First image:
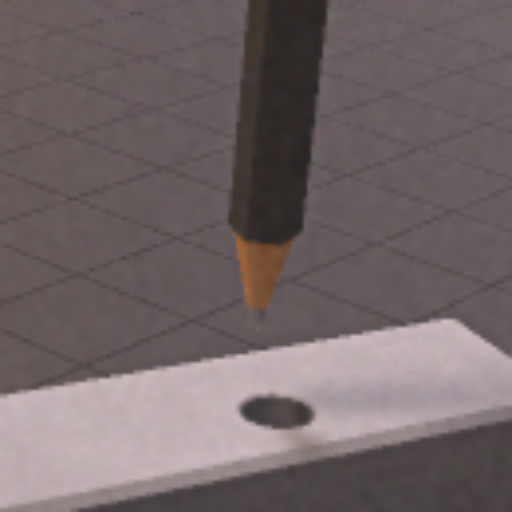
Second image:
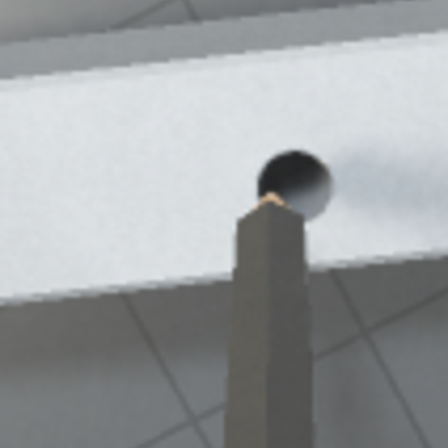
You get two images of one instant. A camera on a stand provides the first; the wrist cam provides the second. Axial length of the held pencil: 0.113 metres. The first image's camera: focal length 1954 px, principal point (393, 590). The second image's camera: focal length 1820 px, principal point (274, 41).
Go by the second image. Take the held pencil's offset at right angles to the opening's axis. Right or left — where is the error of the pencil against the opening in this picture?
Left
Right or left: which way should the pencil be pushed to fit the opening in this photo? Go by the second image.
It should be pushed to the right.
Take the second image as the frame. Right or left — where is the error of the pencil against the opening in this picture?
Left
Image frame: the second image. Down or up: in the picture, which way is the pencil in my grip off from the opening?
up
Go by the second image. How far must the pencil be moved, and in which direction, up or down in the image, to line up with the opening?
1.3 mm down
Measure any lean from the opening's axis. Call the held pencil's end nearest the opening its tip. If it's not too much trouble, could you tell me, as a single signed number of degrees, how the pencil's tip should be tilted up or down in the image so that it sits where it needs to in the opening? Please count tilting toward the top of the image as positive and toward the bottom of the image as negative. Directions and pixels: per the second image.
-7°
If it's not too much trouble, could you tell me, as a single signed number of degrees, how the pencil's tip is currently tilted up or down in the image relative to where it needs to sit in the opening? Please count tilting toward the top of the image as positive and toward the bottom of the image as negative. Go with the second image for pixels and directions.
+7°
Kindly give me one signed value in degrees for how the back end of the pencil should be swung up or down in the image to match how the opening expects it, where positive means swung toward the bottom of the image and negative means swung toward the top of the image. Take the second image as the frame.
-7°
